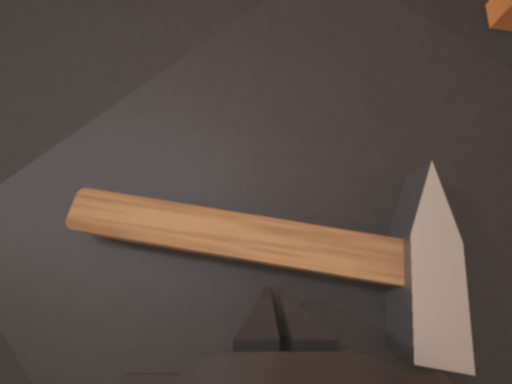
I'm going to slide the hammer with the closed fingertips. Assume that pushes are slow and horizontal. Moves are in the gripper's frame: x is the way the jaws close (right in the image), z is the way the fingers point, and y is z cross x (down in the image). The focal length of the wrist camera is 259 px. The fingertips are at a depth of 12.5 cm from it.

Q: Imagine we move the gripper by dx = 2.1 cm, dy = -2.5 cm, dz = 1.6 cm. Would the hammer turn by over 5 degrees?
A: Yes
